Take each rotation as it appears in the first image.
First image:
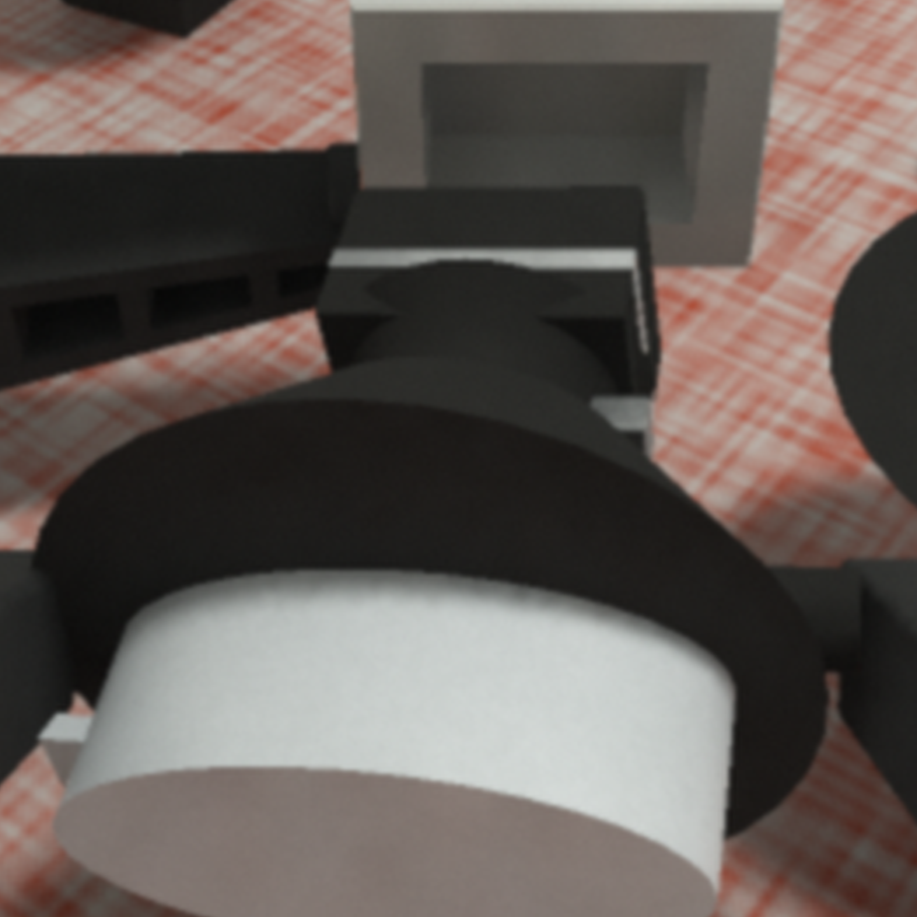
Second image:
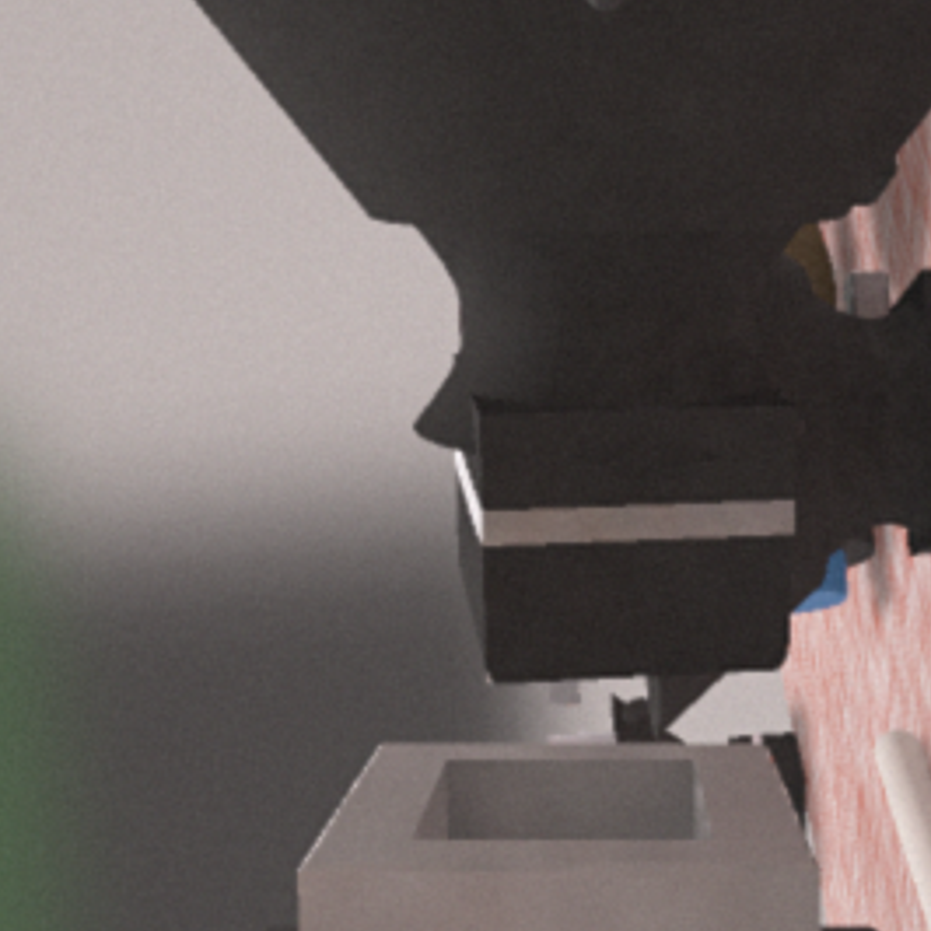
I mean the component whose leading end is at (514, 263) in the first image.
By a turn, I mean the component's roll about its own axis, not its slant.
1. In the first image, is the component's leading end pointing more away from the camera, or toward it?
Away
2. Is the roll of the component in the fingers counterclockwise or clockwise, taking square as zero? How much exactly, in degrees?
8 deg counterclockwise
